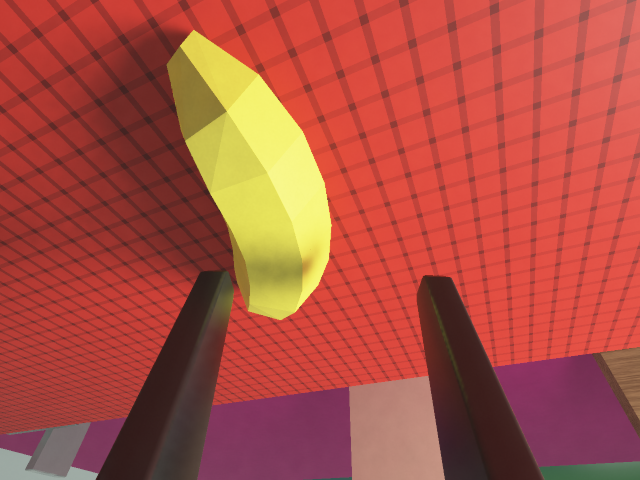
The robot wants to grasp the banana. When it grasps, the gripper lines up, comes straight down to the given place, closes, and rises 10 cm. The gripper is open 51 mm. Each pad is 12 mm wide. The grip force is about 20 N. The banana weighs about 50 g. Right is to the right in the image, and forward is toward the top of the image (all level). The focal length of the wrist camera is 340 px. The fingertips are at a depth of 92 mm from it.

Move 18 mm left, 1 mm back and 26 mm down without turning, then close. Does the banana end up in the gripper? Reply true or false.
true

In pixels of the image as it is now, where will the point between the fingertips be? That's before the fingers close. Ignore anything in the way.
(270, 220)

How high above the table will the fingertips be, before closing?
9 mm

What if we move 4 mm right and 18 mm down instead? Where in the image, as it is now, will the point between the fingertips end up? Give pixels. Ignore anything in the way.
(339, 237)

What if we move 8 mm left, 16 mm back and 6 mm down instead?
(299, 299)

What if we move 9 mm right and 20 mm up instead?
(360, 356)

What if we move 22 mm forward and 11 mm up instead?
(325, 260)
